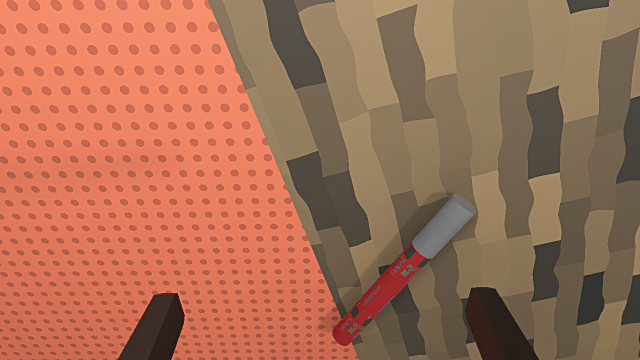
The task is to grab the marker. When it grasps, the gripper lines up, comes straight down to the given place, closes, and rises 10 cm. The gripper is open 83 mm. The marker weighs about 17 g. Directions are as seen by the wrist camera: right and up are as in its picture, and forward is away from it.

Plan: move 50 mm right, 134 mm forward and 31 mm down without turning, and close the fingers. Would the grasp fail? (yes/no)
yes

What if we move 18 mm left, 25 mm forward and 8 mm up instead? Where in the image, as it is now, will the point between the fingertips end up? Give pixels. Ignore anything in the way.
(271, 255)

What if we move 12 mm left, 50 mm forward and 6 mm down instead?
(294, 278)

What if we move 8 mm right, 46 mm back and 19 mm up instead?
(377, 278)

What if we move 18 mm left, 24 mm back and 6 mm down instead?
(248, 359)

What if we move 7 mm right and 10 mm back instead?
(352, 314)

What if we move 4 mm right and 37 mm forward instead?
(334, 270)

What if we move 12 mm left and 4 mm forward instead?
(283, 297)
